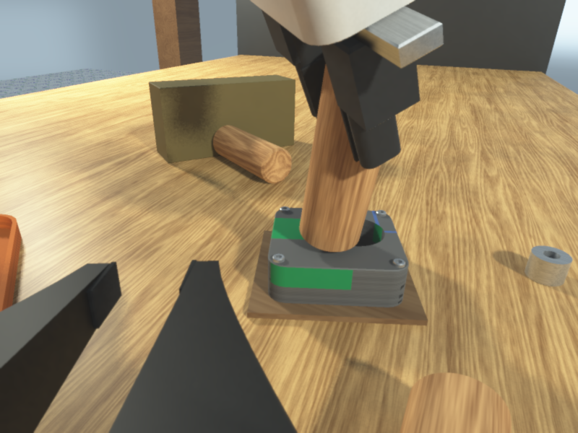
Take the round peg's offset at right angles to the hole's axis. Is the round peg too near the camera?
Yes
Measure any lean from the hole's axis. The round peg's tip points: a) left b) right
a
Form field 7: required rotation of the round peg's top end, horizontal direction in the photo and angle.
Left, 6.9°
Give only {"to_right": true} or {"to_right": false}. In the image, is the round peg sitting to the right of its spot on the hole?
{"to_right": false}
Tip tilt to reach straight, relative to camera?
12.3° toward the camera.
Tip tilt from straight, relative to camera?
12.3° away from the camera.
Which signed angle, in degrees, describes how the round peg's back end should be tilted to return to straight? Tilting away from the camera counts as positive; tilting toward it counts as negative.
+12.3°
